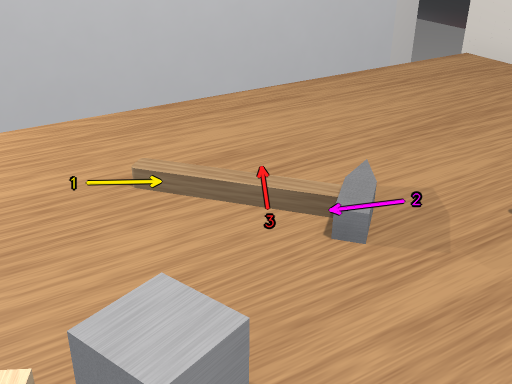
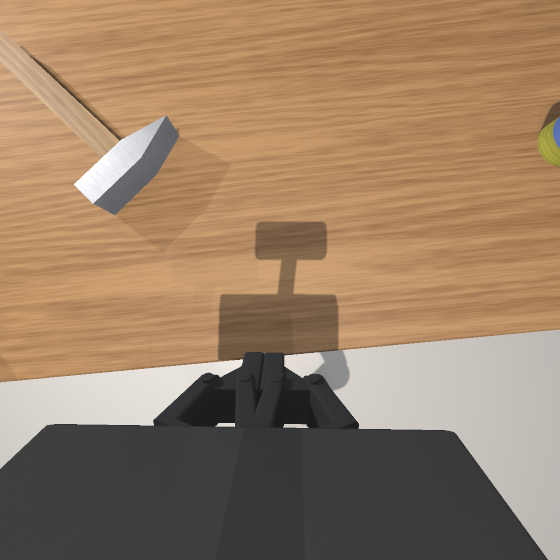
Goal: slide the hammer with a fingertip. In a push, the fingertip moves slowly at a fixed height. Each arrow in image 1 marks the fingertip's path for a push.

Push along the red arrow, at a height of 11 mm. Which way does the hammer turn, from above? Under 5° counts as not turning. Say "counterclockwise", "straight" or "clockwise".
clockwise
